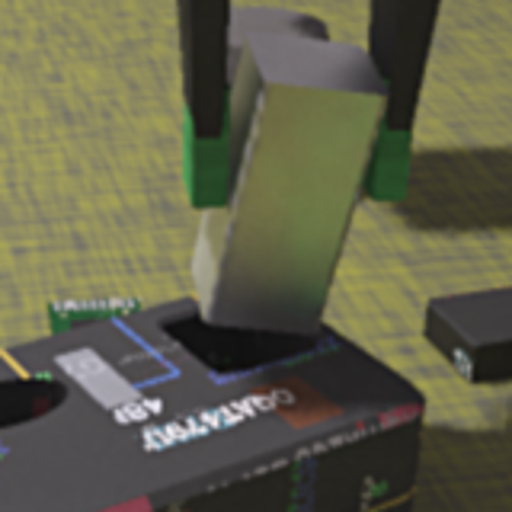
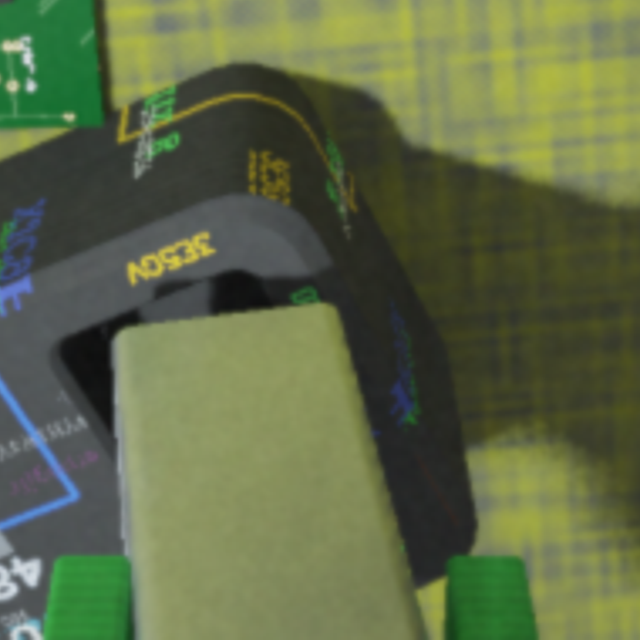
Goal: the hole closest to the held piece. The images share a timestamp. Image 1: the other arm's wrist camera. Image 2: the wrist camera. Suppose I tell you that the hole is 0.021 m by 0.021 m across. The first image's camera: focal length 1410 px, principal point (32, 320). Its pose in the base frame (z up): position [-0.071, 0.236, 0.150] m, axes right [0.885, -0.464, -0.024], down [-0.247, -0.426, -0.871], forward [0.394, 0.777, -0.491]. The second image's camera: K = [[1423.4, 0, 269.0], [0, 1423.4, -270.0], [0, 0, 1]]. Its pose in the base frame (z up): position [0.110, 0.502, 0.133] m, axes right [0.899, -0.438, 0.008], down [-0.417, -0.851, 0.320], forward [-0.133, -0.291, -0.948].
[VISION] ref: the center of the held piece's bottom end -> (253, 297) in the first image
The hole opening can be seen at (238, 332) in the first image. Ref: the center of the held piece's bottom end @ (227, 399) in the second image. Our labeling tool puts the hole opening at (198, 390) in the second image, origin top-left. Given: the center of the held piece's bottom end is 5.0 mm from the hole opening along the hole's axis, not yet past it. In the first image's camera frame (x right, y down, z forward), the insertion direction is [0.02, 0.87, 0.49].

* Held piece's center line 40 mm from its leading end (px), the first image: (308, 91)
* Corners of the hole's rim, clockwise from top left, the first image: (156, 322), (252, 294), (323, 343), (222, 375)
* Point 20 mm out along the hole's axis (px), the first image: (244, 230)
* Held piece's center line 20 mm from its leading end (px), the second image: (263, 606)
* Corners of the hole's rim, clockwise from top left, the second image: (48, 350), (248, 268), (344, 429), (151, 504)
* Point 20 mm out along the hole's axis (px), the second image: (188, 575)
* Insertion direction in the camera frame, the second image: [-0.01, -0.32, 0.95]
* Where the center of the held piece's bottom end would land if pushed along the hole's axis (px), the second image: (228, 359)
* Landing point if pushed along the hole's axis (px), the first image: (251, 322)
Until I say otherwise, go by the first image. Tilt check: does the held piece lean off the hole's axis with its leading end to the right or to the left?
Left
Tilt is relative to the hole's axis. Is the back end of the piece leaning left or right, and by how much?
Right, 10°
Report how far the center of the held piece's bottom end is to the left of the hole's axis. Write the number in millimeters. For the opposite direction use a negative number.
-2.2
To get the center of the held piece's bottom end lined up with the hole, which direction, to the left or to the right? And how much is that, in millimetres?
Left, 2.2 mm
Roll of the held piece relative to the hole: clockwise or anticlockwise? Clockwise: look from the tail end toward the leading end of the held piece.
Clockwise
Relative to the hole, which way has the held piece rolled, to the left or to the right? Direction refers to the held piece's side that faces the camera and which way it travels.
Left
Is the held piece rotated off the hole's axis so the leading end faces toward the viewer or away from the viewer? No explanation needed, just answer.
Away
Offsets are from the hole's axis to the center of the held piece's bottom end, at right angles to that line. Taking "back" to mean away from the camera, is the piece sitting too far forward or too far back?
too far back
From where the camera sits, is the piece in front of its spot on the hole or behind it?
behind
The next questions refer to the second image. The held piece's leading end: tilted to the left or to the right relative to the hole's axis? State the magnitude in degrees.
Left, 9 degrees
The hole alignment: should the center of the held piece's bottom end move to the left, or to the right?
Left
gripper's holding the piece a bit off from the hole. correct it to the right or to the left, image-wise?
to the left
